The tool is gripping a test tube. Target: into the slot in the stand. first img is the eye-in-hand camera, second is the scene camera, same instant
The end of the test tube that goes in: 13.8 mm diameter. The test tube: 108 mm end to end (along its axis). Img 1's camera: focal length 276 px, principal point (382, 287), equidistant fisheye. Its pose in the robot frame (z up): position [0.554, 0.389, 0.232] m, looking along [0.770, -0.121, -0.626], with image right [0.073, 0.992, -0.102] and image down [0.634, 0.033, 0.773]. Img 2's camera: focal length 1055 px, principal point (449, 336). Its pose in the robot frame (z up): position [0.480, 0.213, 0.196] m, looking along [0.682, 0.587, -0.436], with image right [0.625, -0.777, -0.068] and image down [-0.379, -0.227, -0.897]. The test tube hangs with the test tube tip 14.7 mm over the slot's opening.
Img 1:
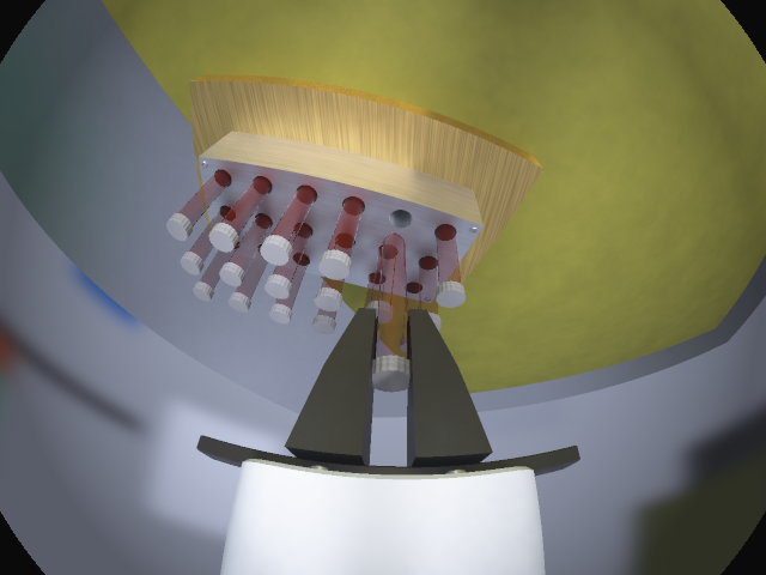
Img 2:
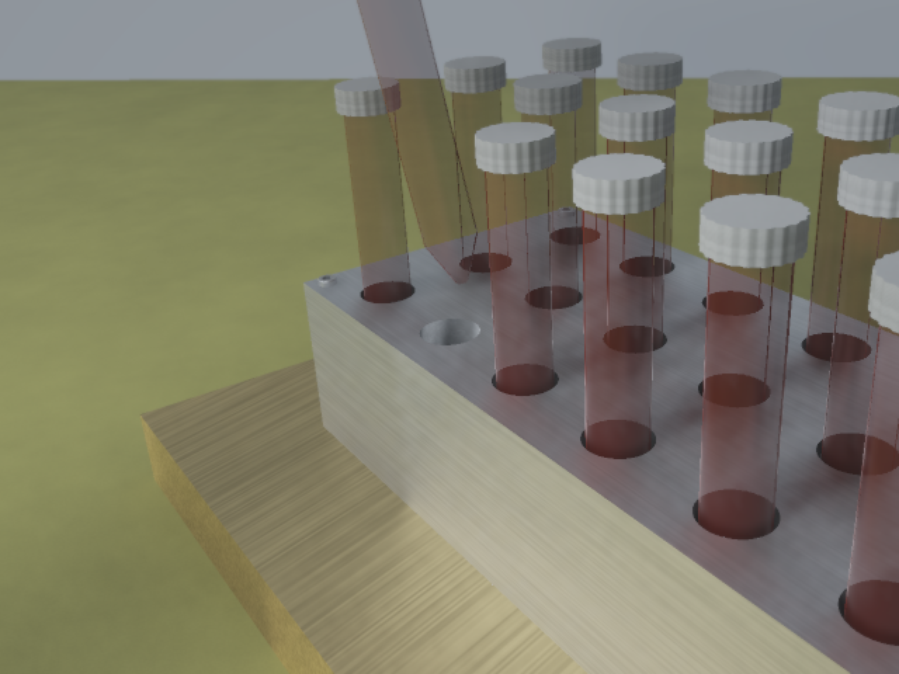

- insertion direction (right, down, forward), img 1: [0.10, -0.77, 0.63]
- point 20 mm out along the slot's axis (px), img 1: (399, 237)
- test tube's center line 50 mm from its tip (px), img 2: (413, 95)
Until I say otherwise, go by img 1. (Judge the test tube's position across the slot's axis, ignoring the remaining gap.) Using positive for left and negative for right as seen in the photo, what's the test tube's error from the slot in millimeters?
+3.5 mm
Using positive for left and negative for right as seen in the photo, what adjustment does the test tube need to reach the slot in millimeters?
-3.5 mm
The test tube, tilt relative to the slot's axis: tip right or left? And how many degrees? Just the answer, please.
left, 3°
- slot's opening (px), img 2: (449, 331)
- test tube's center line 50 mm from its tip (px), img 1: (393, 282)
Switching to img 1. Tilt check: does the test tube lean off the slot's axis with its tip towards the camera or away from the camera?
away
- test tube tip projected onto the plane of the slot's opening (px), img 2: (465, 332)
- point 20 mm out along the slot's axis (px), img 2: (444, 261)
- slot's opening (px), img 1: (400, 219)
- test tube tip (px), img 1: (394, 234)
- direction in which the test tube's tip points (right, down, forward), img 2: [0.23, 0.83, 0.50]
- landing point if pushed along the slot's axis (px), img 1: (395, 221)
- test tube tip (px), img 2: (461, 280)
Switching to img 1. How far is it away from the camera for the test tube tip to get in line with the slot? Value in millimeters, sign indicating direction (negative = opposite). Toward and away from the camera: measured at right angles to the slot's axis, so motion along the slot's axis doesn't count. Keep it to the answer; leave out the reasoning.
-2.3
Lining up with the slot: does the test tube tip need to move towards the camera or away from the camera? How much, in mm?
towards, 2.3 mm
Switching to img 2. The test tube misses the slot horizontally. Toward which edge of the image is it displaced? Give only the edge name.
right
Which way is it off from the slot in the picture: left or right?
Right
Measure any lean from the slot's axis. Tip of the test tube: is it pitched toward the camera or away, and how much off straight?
Away, 5°
